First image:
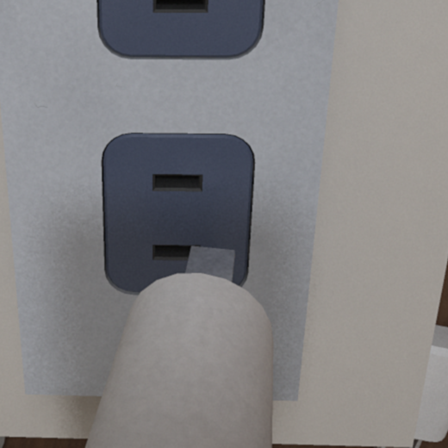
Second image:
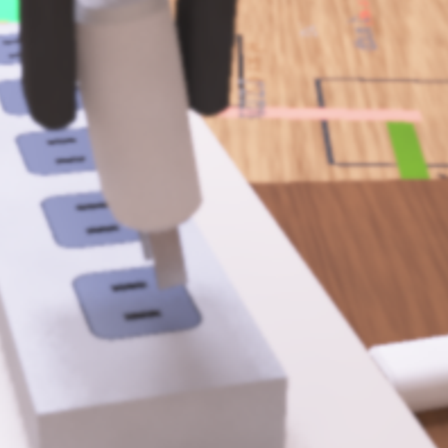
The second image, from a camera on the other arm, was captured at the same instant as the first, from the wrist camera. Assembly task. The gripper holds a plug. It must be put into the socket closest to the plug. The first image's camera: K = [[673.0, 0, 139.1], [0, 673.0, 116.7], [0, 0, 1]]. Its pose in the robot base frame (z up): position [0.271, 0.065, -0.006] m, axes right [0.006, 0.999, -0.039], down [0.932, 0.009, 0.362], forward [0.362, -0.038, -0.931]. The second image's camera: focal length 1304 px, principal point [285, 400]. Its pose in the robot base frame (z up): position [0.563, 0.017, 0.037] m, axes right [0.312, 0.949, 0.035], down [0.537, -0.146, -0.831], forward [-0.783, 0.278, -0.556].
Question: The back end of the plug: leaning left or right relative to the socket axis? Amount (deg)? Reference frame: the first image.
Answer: Left, 9°
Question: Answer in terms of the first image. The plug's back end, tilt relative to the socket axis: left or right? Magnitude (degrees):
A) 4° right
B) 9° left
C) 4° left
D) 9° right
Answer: B
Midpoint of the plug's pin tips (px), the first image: [211, 287]
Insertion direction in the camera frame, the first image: [0.04, -0.36, 0.93]
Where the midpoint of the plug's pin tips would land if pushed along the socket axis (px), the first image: [208, 252]
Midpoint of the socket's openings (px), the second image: [135, 300]
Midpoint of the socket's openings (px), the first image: [177, 218]
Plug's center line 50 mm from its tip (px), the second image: [121, 37]
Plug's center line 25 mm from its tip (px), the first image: [191, 415]
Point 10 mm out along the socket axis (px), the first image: [177, 253]
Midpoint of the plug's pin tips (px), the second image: [165, 271]
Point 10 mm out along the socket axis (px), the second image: [134, 258]
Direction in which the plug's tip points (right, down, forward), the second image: [0.11, 0.80, 0.60]
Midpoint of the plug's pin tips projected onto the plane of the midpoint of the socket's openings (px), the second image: [166, 311]
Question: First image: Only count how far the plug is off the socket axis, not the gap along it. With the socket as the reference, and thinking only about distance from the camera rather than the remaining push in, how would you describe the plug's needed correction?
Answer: Closer to the camera
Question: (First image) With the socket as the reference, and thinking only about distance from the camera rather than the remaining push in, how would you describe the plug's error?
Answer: Further from the camera than the target
